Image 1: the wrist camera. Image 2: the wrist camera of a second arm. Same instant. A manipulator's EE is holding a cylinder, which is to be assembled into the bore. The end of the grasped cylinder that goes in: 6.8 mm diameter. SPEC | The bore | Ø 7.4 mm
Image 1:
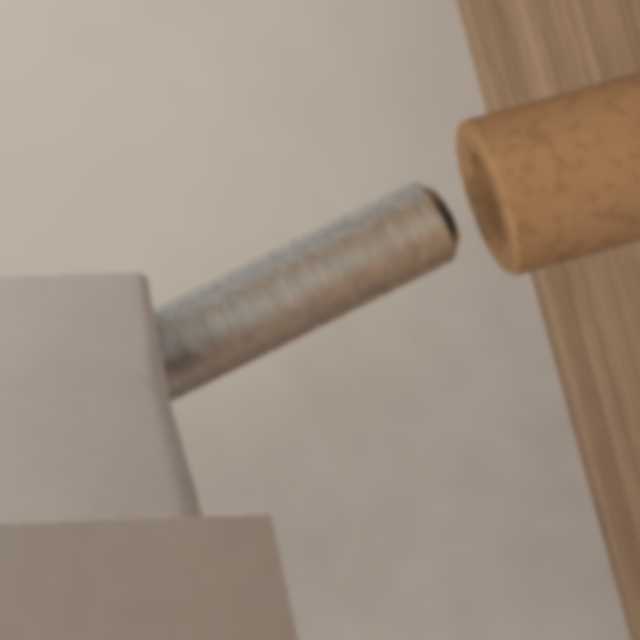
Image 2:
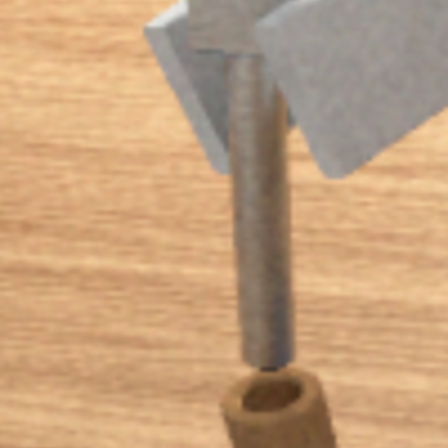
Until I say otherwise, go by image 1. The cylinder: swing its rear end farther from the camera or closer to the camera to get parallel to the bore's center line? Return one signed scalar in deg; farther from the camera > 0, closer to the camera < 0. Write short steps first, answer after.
If it were straight, the cylinder would be seen about 79° from end-on
It's seen about 76° from end-on
Its rear end leans 79 - 76 = 3° closer to the camera, so its tip points farther from the camera
Answer: 3

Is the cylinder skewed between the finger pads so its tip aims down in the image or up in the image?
Up

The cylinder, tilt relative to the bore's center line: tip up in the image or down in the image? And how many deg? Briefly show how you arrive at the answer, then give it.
Tip at (444, 214)
20 mm back along its center line: (216, 327)
If it were straight, that would be at (198, 283)
The difference has a component of 47.3 px down in the image
At about 13.49 px/mm, that's 47.3 / 13.49 = 3.5 mm
Its rear end leans asin(3.5 / 20) = 10° that way, so its tip points up in the image
Answer: Up, 10 degrees

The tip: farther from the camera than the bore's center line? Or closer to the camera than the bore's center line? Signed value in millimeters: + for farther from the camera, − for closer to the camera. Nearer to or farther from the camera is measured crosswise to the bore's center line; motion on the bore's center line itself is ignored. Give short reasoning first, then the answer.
Image 1: tip at (444, 214), bore at (483, 198)
Image 2: tip at (268, 362), bore at (270, 393)
Let g be the gap along the axis, d the offset away from image 1's camera, and s the offset downward in image 1
s ≈ 0.4 mm
In image 1 it looks 3.3 mm out along the axis: 0.98 g + 0.22 d = 3.3
In image 2 it looks 3.6 mm out along the axis: 0.86 g - 0.48 d - 0.18 s = 3.6
Solving: g = 3.6 mm, d = -1.2 mm
Answer: -1.2
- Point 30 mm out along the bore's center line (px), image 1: (118, 300)
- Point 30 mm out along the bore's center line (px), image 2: (210, 173)
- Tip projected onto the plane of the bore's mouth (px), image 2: (275, 387)
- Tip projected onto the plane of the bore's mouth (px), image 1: (488, 202)
